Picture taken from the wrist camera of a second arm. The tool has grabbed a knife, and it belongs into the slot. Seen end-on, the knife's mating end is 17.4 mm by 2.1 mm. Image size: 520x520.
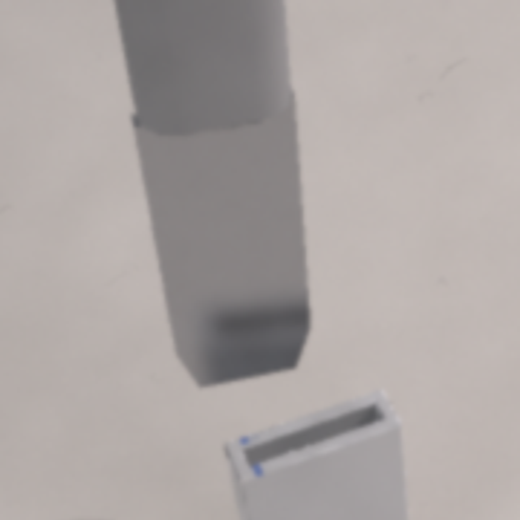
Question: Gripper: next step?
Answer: Swing the knife's upper end 3 degrees left and 3 degrees away from the camera, pivoting on its tip. Roll it 8 degrees counterclockwise, as seen from its upper end. Move the knife 7 mm right and 10 mm towards the camera. Then slide it straight in.
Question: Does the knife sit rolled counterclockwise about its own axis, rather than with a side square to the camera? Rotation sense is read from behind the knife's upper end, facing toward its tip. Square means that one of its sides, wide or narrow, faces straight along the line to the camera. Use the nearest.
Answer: yes
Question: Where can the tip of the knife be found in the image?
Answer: [247, 375]
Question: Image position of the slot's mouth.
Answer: [312, 433]
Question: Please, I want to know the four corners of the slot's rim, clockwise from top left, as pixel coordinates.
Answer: [241, 448], [374, 401], [382, 418], [248, 465]
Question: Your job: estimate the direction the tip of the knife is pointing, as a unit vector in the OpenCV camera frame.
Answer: [0.03, 0.59, 0.81]
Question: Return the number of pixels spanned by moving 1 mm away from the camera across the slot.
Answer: 6.0
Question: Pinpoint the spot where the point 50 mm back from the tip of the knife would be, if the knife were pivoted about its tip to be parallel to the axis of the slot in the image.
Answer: [184, 54]
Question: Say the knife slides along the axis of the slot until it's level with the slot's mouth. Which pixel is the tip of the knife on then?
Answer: [249, 384]
